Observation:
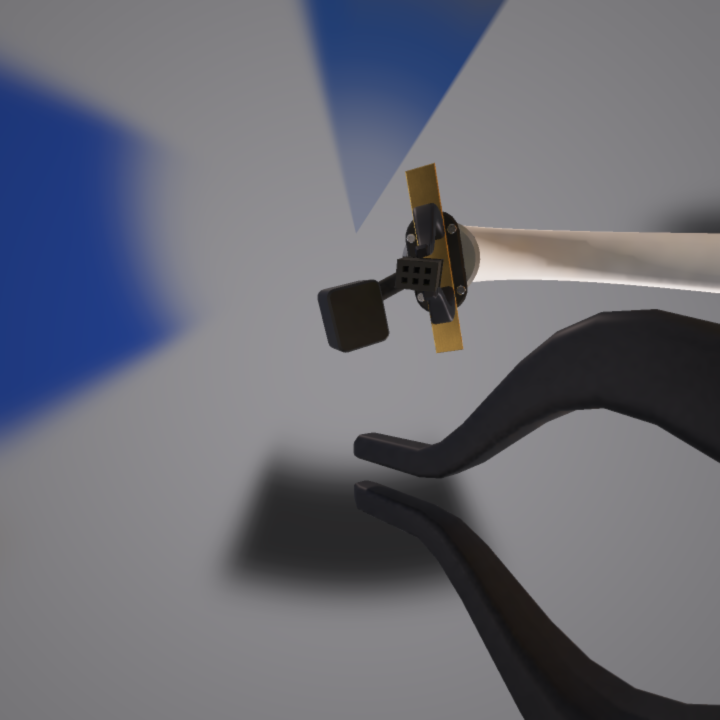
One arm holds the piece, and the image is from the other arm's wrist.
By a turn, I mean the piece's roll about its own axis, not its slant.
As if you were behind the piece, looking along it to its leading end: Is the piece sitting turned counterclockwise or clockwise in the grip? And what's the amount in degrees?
Counterclockwise, 16 degrees
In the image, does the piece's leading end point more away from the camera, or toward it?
Toward
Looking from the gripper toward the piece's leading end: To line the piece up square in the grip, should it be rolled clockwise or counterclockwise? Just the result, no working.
Clockwise
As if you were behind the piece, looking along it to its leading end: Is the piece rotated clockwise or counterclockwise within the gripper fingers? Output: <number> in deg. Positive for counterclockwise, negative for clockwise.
16
